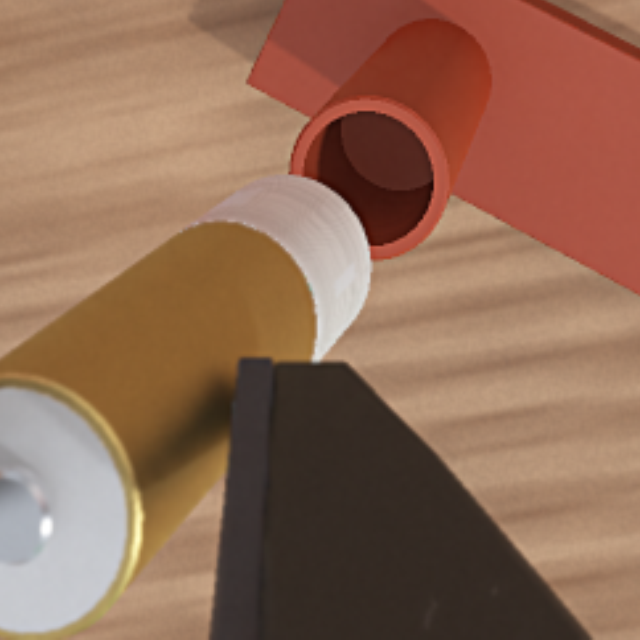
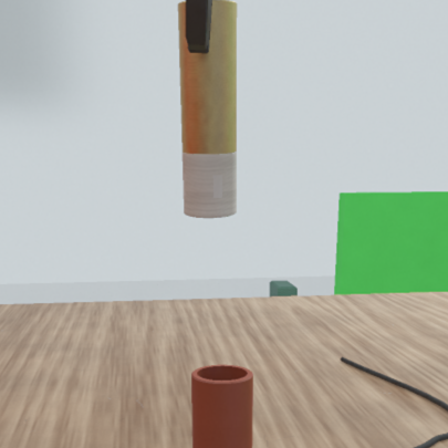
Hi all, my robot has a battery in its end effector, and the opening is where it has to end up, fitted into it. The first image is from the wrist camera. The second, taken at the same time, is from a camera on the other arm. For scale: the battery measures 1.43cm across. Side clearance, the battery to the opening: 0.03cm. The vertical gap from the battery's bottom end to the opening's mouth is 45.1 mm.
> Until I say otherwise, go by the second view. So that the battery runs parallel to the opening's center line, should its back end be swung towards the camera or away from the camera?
away
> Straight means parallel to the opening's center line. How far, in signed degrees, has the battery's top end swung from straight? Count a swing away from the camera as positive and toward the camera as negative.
-6°
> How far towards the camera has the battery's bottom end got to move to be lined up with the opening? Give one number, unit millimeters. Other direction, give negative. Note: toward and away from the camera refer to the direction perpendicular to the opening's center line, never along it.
+0.4
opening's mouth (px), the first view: (367, 178)
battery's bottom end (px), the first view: (290, 259)
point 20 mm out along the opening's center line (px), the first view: (338, 223)
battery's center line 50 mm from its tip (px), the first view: (17, 509)
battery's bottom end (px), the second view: (210, 213)
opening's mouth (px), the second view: (222, 373)
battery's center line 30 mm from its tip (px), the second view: (208, 93)
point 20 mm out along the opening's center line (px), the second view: (222, 305)
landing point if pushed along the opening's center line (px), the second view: (211, 372)
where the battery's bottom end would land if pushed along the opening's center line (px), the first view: (368, 148)
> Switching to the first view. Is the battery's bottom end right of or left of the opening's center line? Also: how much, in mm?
0.0 mm
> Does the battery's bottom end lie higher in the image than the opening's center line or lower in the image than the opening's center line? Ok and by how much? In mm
higher, 3.3 mm
